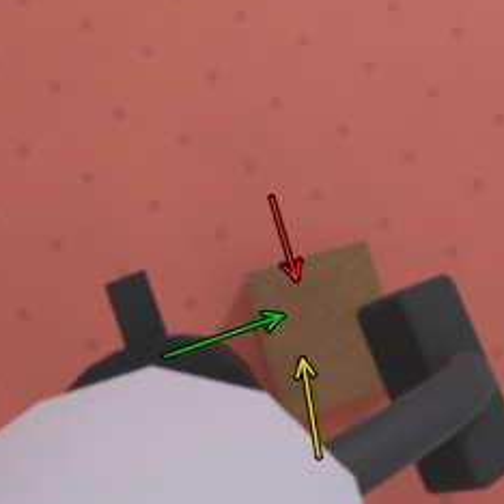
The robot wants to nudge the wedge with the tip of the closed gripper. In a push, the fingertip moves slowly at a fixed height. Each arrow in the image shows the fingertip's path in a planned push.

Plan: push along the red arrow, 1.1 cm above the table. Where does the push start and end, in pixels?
From [271, 196] to [296, 279]

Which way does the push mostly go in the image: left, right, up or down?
down

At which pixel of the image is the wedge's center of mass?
[310, 331]

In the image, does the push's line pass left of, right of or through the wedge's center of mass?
Through it

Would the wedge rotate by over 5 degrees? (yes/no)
no
